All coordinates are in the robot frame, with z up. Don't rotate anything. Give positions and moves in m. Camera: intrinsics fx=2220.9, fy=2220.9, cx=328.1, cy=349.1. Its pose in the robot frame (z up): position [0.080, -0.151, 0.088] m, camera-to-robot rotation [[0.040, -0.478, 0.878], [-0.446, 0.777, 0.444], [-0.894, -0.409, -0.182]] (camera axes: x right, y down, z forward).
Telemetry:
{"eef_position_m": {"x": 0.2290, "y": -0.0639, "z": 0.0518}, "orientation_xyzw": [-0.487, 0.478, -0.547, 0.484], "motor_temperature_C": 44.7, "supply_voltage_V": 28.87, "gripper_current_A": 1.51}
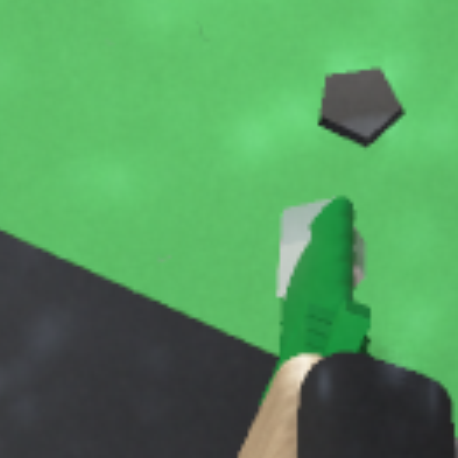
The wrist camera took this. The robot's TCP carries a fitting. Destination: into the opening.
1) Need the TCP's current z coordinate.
0.0518
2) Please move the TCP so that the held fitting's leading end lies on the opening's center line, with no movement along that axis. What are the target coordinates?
{"x": 0.2289, "y": -0.0675, "z": 0.0502}
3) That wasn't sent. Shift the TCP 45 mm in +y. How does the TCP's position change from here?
{"x": 0.0000, "y": 0.0450, "z": 0.0000}
